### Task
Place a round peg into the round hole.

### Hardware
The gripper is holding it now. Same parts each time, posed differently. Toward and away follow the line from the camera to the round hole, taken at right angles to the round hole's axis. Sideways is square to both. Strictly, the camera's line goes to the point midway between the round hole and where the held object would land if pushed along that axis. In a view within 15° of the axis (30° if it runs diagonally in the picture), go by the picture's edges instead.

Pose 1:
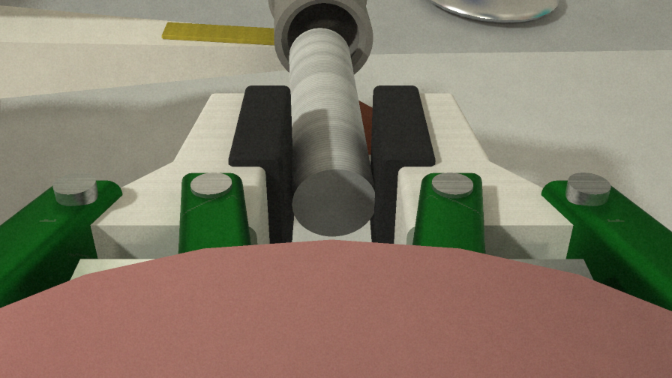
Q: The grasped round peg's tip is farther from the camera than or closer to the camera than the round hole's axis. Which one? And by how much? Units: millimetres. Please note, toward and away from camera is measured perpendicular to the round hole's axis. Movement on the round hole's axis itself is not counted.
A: 2.5 mm farther
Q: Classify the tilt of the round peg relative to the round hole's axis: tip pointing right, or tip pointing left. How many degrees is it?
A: 0 degrees
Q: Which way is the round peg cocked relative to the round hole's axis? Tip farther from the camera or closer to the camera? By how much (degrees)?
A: 1 degree closer
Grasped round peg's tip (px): (319, 56)
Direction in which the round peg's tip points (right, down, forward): [-0.06, -0.58, 0.81]

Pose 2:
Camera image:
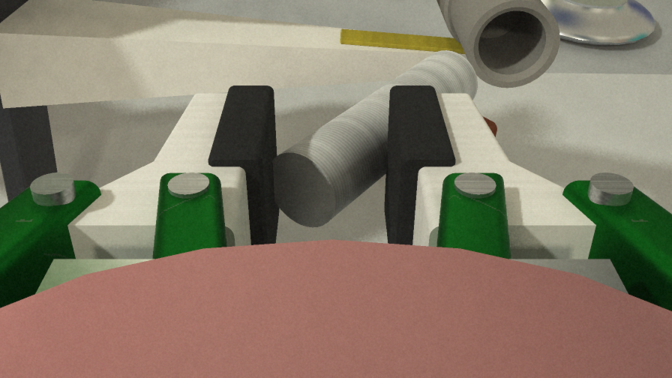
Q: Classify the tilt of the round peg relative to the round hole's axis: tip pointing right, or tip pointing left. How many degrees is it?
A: 29 degrees right
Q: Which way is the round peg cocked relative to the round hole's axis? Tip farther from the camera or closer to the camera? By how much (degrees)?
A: 19 degrees farther
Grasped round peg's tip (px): (448, 80)
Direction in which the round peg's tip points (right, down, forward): [0.56, -0.43, 0.71]
